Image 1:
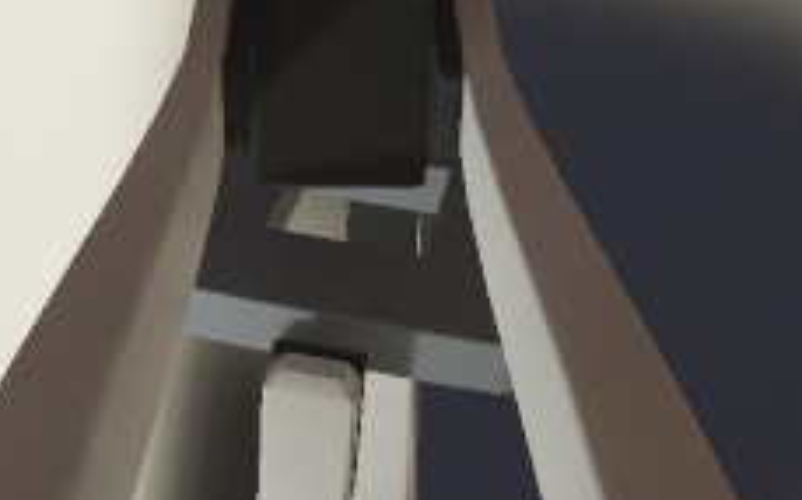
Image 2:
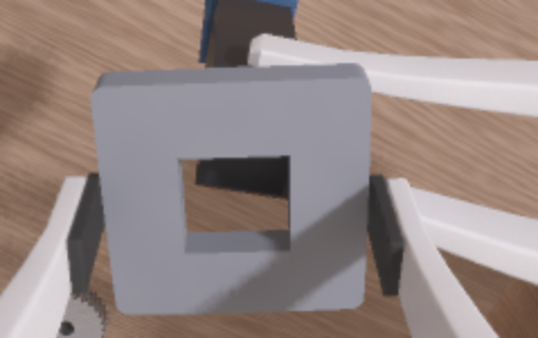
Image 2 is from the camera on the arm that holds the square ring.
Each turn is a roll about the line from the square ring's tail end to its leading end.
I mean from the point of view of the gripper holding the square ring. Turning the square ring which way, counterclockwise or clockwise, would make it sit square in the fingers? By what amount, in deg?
Clockwise, 2 deg
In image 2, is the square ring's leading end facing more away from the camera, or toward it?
Away
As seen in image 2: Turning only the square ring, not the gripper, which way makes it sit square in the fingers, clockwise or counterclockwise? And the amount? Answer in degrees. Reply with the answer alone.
Clockwise, 2 deg
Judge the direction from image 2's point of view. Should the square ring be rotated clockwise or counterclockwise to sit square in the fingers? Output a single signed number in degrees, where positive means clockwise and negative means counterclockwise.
+2
